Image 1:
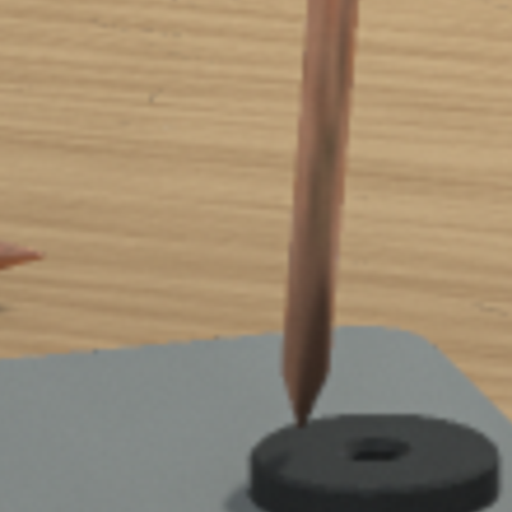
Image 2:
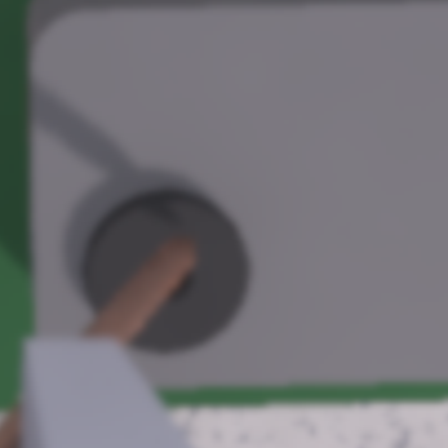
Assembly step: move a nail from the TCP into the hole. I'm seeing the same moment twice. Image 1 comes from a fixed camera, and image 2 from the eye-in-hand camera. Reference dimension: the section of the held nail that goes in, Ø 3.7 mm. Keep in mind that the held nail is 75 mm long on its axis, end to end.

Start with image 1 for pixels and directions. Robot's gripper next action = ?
Swing the nail's back end 4° to the left and 20° further from the camera, pivoting on its tip. Move the nail 5 mm to the right and 1 mm nearer to the camera. Then push it straight in.
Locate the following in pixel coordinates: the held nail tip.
[300, 426]
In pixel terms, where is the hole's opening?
[374, 449]
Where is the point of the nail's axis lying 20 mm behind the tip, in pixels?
[317, 211]
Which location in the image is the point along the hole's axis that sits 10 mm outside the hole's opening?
[372, 322]
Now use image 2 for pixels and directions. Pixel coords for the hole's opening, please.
[167, 278]
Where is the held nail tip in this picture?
[192, 239]
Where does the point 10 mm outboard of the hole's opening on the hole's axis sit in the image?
[176, 308]
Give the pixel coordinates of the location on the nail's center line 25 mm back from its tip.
[127, 312]
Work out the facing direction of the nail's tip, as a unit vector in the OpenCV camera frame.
[0.34, -0.34, 0.88]
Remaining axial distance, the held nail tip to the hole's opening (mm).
2 mm
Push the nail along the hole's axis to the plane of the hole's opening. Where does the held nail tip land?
[190, 235]
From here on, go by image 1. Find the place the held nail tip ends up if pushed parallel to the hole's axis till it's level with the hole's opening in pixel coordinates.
[301, 446]
